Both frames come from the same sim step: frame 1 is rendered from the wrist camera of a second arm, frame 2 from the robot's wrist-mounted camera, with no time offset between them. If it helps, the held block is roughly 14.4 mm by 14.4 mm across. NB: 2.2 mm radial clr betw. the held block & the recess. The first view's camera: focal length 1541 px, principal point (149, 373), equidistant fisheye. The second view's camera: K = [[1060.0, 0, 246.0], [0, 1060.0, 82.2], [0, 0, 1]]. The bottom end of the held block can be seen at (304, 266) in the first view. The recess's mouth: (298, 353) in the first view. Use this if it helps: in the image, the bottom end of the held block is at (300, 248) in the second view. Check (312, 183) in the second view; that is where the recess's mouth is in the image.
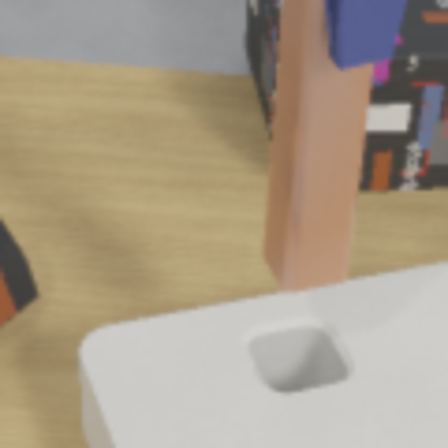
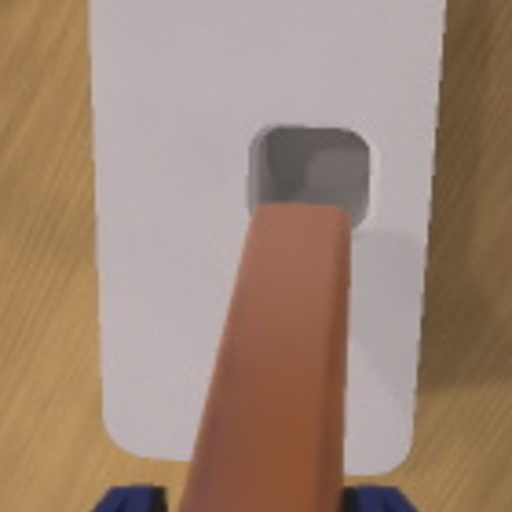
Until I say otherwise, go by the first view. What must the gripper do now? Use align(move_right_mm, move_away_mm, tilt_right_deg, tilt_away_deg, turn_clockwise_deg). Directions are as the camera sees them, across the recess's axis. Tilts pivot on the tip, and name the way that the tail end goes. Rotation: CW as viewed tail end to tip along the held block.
align(0.5, 0.9, 0, 0, 1)
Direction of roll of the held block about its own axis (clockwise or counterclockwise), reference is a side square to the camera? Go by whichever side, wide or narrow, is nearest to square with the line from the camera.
Counterclockwise
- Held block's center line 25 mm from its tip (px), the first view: (314, 166)
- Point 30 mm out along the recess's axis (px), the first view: (309, 243)
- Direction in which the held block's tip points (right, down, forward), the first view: [-0.01, 0.72, 0.70]
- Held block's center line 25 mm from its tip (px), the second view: (287, 344)
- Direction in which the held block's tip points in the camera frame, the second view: [0.11, -0.32, 0.94]
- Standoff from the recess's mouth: 24.7 mm
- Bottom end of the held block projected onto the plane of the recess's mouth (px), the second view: (309, 178)
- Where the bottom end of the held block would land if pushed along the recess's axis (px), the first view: (295, 356)
